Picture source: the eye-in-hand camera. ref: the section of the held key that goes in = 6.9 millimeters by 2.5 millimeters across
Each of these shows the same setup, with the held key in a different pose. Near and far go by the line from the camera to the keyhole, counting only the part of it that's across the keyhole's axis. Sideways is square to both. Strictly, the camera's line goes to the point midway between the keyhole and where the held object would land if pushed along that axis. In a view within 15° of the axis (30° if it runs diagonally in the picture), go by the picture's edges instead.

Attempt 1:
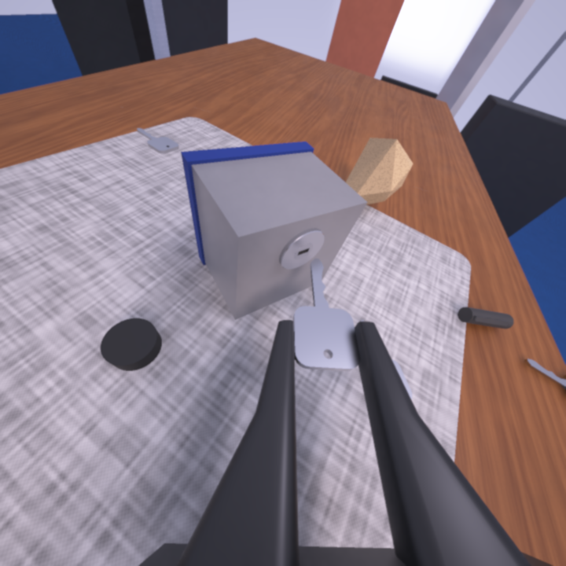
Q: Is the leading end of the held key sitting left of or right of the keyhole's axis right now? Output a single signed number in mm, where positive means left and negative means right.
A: -2.6
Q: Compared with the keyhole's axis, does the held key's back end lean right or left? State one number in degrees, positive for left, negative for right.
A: 24
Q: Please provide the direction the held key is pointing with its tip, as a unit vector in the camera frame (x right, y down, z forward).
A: [0.02, -0.81, 0.59]
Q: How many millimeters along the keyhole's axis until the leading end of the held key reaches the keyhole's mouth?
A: 7.8 mm

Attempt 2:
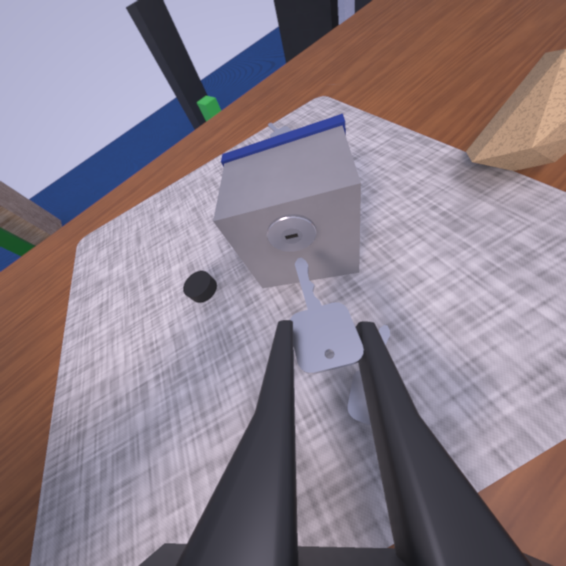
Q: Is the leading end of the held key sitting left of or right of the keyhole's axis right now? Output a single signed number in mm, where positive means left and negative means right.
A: -3.8
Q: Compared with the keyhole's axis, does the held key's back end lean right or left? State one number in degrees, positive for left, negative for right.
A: -10
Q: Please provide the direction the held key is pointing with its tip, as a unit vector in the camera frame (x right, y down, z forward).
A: [-0.18, -0.81, 0.56]
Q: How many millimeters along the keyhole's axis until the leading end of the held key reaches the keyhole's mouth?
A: 17.4 mm

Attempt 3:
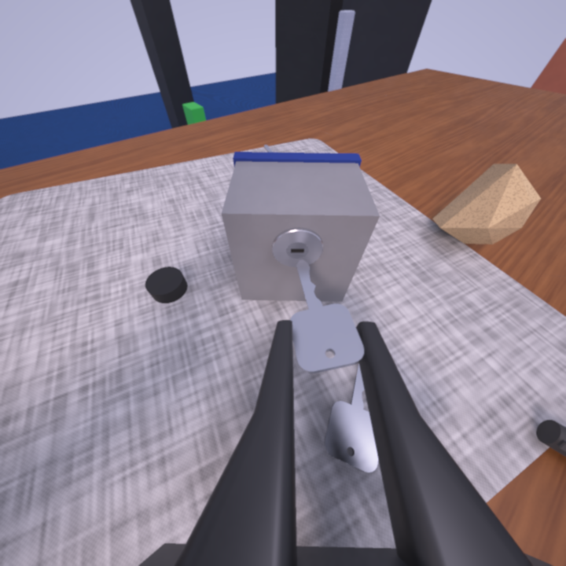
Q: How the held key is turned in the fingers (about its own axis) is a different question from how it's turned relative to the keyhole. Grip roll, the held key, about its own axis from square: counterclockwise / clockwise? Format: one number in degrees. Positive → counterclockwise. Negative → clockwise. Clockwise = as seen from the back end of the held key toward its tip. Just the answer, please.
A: 10
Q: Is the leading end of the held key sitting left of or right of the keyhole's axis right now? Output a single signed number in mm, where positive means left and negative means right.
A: -1.9
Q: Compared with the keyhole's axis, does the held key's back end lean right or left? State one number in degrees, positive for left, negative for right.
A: -10
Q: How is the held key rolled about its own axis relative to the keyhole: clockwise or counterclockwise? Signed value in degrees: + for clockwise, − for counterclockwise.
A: -10
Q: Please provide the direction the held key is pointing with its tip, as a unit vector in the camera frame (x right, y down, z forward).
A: [-0.16, -0.79, 0.60]
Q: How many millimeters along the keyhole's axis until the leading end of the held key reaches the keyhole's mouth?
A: 6.9 mm

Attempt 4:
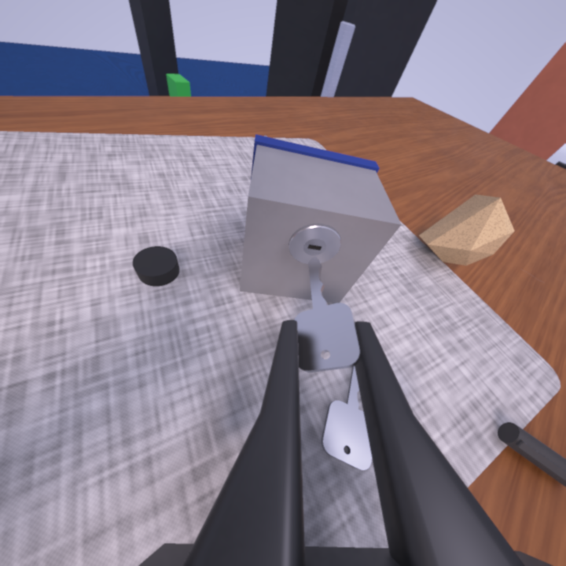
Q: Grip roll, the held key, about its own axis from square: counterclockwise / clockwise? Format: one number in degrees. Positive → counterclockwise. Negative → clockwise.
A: 29
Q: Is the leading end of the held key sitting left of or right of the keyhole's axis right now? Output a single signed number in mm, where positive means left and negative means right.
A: 0.8
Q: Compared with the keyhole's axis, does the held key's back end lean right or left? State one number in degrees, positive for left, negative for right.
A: -1
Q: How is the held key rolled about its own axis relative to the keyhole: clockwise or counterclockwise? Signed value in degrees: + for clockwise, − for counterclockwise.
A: -40
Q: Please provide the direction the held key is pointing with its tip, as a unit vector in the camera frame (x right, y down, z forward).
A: [-0.01, -0.82, 0.57]
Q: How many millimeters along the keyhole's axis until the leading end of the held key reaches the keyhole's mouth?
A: 6.5 mm

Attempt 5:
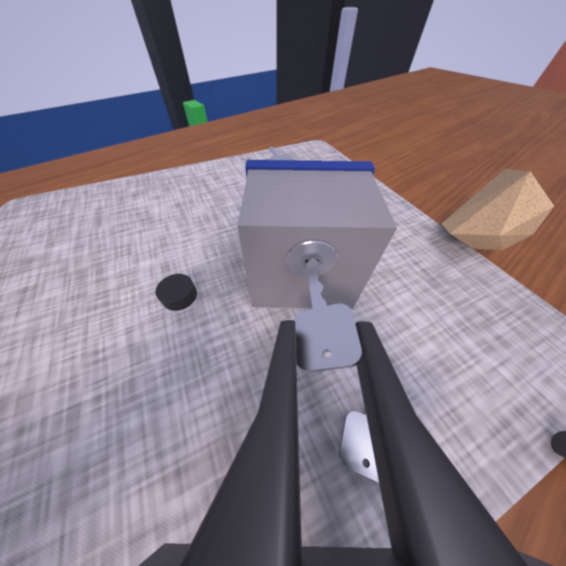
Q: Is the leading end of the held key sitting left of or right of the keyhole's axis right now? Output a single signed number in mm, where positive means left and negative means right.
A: -0.6
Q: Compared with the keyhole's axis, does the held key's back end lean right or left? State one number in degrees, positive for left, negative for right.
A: -2
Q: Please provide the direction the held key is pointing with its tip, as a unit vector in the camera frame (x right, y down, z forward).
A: [-0.03, -0.81, 0.59]
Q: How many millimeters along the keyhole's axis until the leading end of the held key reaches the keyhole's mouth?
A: 1.1 mm

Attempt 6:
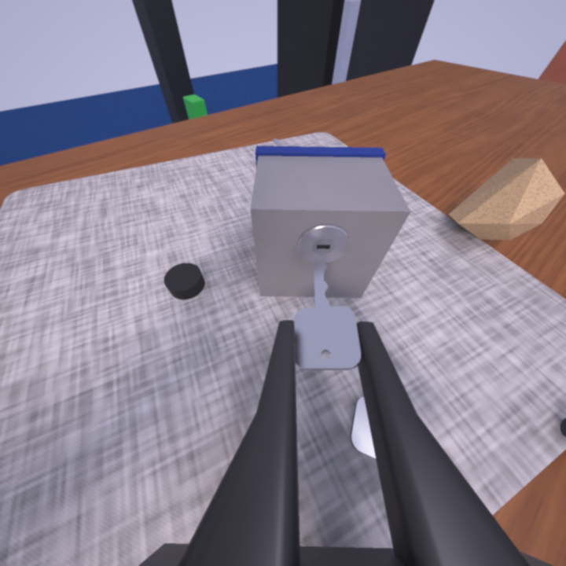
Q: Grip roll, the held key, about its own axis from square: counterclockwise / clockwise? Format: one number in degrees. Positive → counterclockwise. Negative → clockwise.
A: 14
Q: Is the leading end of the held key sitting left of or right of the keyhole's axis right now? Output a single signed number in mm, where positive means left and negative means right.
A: 2.7
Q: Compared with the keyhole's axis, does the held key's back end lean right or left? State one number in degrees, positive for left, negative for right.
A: 3
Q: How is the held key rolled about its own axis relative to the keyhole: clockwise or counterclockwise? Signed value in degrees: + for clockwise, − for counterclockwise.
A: -14
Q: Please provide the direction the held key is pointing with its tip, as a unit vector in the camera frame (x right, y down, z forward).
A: [0.06, -0.82, 0.56]
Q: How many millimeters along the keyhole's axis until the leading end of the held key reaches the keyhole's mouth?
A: 7.6 mm

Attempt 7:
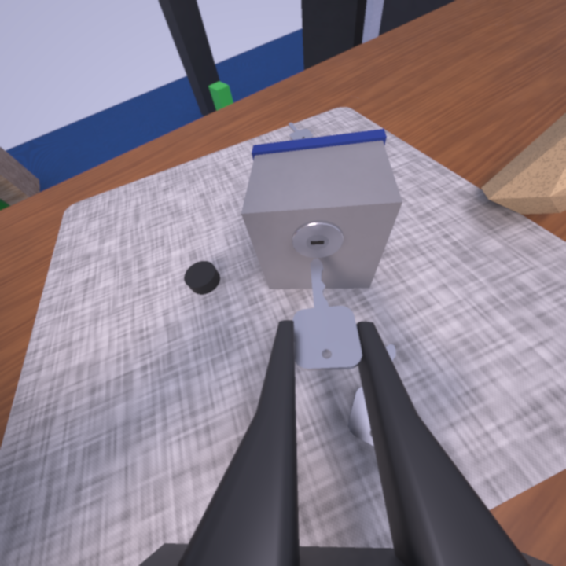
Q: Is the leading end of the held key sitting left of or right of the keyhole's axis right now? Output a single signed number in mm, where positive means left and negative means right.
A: 0.8
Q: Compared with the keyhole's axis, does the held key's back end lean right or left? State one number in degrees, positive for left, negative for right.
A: -4
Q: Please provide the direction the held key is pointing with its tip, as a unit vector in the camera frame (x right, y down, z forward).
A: [0.02, -0.81, 0.59]
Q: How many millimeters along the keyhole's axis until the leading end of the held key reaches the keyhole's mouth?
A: 11.3 mm

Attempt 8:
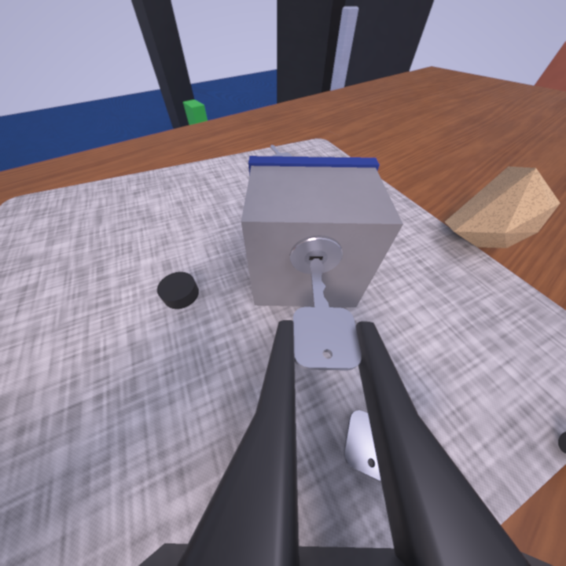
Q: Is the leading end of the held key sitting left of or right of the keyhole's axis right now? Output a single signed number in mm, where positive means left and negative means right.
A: 0.0
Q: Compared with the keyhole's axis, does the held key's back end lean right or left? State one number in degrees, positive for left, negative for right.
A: 0
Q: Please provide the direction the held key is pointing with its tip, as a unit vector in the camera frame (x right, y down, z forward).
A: [0.02, -0.81, 0.59]
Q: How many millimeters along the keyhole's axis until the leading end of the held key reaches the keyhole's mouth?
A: 1.3 mm
